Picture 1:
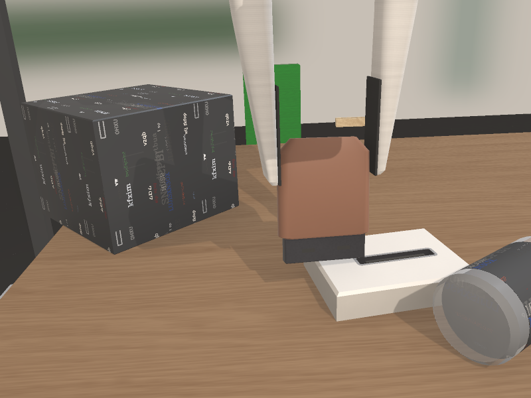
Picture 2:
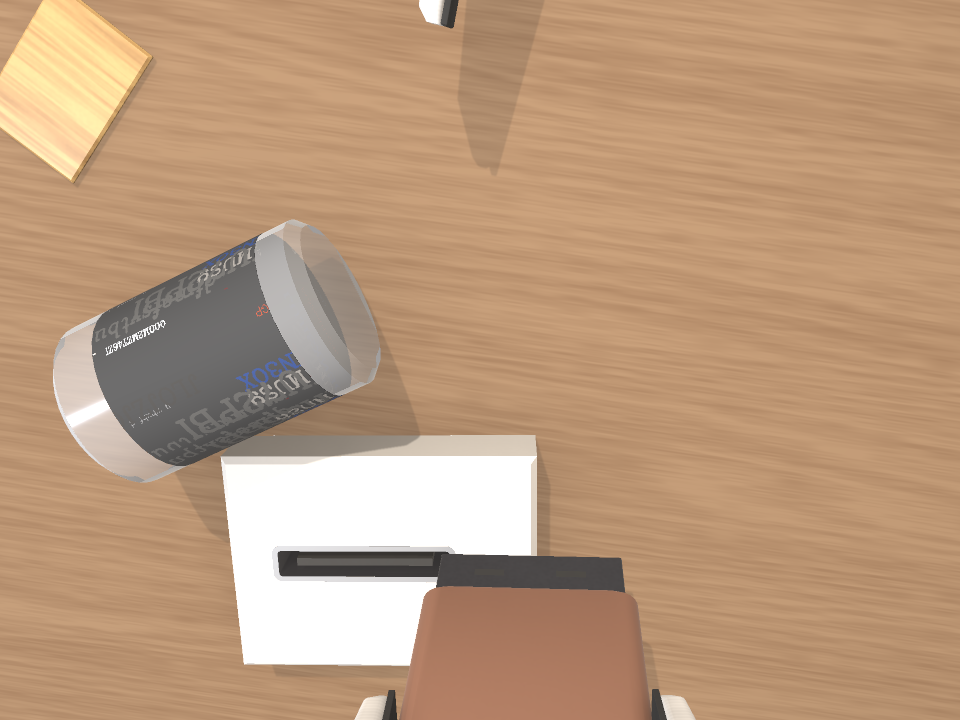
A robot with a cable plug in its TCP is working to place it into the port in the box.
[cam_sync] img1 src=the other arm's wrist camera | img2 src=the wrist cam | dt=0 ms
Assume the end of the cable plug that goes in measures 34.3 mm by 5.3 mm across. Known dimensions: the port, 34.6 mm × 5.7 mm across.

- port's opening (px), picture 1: (395, 256)
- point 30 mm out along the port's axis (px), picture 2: (331, 659)
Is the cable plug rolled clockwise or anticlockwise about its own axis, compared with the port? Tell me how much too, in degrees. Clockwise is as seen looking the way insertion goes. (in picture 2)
1 deg anticlockwise
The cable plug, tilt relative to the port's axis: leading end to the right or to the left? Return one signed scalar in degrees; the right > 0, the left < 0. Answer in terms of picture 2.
1
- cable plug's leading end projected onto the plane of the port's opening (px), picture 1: (324, 268)
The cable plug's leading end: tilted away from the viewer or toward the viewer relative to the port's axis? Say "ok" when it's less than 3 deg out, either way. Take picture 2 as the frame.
toward
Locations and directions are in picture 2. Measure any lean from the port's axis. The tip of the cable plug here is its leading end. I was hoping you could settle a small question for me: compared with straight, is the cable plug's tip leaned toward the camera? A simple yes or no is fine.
Yes
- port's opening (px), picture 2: (363, 564)
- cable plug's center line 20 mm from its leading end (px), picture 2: (527, 647)
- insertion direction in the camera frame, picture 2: [0.04, -0.26, 0.96]
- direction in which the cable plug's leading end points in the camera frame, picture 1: [0.02, 0.99, 0.15]
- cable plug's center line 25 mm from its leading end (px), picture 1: (323, 199)
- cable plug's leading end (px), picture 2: (530, 565)
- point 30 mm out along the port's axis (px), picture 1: (399, 191)
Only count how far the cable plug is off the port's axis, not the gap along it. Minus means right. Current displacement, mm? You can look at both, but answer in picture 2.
-32.5 mm
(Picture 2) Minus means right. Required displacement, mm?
32.5 mm
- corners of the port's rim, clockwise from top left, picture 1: (355, 258), (428, 248), (435, 254), (360, 264)
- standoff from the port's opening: 4.6 mm
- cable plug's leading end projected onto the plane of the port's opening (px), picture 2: (530, 553)
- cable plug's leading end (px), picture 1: (324, 259)
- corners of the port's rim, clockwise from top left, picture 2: (277, 551), (449, 551), (450, 577), (279, 576)
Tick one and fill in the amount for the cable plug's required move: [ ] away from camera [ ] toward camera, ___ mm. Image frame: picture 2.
Away from camera, 7.9 mm
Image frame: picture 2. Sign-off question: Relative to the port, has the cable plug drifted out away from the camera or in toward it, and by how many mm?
In toward the camera, 7.9 mm
